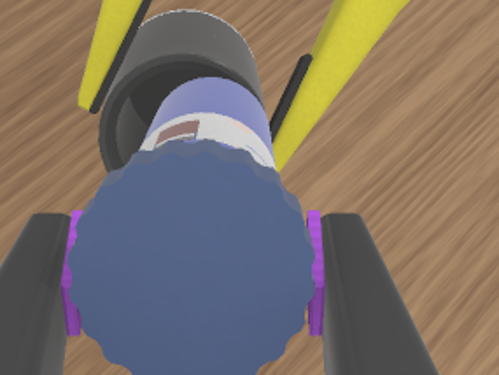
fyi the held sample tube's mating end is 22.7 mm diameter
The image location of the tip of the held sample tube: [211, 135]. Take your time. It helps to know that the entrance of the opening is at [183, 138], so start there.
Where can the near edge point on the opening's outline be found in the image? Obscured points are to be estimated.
[183, 71]
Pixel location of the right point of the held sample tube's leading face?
[264, 136]
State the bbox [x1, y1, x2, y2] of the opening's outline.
[115, 71, 251, 202]
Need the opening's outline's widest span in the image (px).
136
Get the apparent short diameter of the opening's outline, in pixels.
131
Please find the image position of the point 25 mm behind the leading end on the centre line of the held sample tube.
[208, 157]
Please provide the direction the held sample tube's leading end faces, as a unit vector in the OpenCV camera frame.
[0.00, -0.26, 0.97]
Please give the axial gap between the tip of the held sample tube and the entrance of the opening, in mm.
1
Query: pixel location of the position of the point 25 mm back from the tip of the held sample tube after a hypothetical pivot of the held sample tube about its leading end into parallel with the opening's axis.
[212, 174]
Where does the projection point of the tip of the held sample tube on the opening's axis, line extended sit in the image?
[183, 140]
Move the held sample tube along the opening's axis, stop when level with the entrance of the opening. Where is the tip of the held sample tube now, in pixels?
[211, 133]
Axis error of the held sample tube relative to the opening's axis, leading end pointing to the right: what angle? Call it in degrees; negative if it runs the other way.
2
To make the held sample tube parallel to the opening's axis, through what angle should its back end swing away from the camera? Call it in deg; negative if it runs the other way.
7
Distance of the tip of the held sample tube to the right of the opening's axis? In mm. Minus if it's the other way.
5
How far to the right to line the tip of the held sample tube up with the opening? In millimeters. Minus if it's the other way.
-5
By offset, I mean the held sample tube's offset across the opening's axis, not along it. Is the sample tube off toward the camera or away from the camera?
toward the camera
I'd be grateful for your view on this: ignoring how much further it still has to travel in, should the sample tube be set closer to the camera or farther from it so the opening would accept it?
farther
